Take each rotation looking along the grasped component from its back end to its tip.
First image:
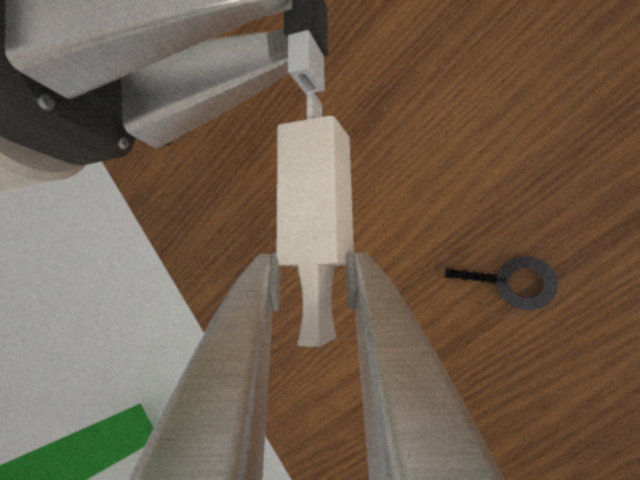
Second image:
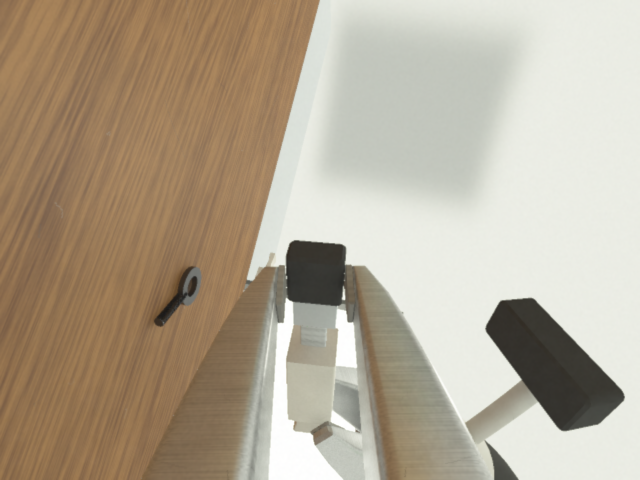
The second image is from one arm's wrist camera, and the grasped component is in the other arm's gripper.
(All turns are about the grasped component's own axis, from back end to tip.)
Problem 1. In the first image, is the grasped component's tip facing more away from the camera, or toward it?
Away
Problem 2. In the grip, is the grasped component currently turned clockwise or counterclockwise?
Counterclockwise
